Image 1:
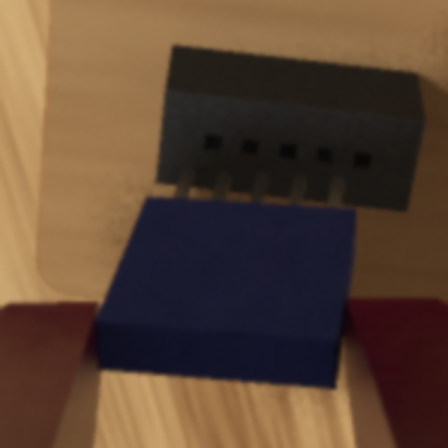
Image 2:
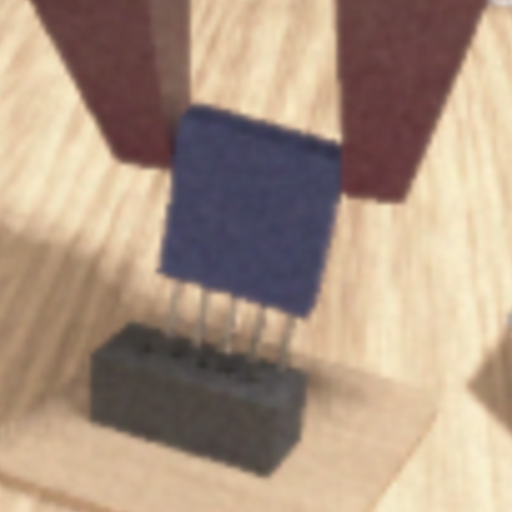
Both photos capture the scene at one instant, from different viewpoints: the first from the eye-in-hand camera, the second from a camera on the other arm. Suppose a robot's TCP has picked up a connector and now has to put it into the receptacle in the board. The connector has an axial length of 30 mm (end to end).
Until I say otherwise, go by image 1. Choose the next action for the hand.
Swing the connector's back end 6 degrees right and 3 degrees farther from the camera, pivoting on its tip. Roll it 7 degrees clockwise, as seen from its back end. Shift the connector 2.3 mm right and 2.2 mm closer to the camera. Then push it straight in.
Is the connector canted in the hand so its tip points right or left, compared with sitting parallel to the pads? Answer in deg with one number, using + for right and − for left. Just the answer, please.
9
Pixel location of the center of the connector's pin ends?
(263, 177)
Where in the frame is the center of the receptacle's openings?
(288, 152)
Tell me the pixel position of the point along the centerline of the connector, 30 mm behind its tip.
(214, 357)
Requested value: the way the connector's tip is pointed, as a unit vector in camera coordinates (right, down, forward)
[0.16, -0.44, 0.89]
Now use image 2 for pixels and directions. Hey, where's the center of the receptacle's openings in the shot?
(200, 362)
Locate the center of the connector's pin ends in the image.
(224, 351)
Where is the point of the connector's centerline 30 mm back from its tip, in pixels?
(267, 129)
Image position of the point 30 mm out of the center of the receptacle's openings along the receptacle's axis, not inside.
(216, 128)
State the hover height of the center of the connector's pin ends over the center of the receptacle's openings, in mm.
1.0 mm
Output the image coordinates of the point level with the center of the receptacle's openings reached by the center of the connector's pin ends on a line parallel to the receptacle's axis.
(224, 358)
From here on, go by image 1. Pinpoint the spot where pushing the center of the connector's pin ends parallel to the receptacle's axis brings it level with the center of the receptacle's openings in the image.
(263, 172)
